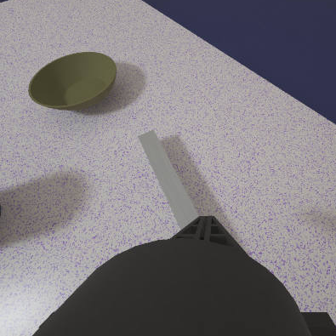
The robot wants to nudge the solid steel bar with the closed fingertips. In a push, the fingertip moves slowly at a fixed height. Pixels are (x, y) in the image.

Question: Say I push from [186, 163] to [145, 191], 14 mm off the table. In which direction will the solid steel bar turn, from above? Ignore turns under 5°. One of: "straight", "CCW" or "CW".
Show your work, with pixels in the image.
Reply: In the image, it goes mostly left.
The center of mass is at [176, 193].
The push's line passes above the center of mass.
Pushing left, above the center of mass, turns it counterclockwise.
Answer: CCW
